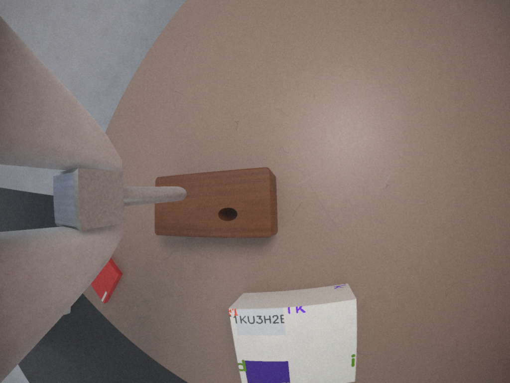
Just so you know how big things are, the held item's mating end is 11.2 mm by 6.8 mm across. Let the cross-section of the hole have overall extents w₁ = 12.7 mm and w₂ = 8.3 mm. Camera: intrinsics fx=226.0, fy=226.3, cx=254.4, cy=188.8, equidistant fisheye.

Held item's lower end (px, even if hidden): (177, 193)
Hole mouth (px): (227, 214)
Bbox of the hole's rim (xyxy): [218, 207, 237, 221]
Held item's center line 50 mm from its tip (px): (87, 198)
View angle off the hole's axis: 21 degrees
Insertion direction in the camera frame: [0.24, 0.12, 0.96]
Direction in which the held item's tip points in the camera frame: [0.25, -0.01, 0.97]
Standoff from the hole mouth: 40 mm
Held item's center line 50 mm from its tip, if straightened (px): (90, 175)
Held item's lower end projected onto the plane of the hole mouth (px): (212, 200)

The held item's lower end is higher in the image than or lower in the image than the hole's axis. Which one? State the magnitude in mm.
Higher, 7 mm

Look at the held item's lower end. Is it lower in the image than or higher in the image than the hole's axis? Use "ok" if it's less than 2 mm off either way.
Higher

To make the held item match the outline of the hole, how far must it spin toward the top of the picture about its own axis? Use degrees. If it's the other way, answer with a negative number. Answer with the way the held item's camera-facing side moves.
2

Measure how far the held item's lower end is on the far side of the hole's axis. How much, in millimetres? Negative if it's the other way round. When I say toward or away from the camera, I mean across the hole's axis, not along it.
12

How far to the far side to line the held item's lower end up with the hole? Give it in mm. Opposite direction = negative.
-12

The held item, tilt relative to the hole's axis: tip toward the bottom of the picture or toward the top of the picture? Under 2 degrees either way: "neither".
Up

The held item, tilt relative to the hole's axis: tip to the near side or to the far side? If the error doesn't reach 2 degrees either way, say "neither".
neither
